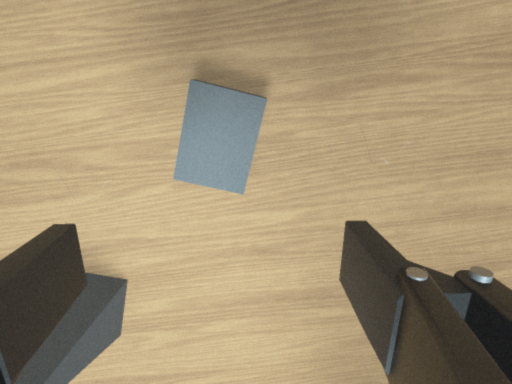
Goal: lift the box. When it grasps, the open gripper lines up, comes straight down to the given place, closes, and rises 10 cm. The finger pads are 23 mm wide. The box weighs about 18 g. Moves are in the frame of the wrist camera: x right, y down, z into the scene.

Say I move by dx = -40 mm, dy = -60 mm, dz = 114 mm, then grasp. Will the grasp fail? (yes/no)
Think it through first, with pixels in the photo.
Open fingertips: [112, 135] and [240, 135]
Their height above the table: 6 mm
Way in: a finger hits the box at [241, 121].
Answer: yes

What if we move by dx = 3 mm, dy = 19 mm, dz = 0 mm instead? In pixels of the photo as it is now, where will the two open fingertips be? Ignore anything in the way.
[91, 311] and [351, 305]

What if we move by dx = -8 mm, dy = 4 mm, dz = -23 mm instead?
[5, 289] and [335, 283]
